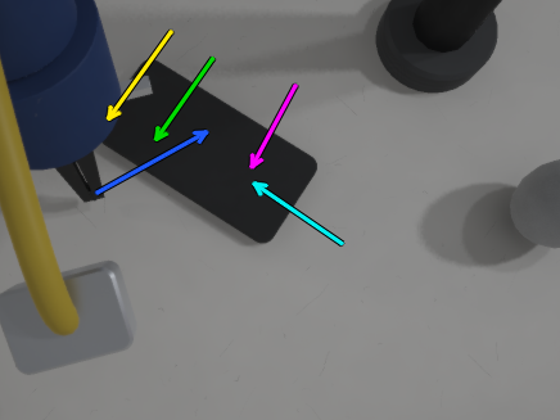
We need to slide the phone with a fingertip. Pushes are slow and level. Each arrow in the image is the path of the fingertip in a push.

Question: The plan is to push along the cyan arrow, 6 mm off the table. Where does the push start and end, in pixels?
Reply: From (341, 243) to (254, 183)

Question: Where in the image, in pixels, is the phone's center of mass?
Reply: (206, 150)

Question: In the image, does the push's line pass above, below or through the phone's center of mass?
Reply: Through it

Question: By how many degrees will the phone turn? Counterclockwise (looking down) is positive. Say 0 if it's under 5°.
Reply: 0
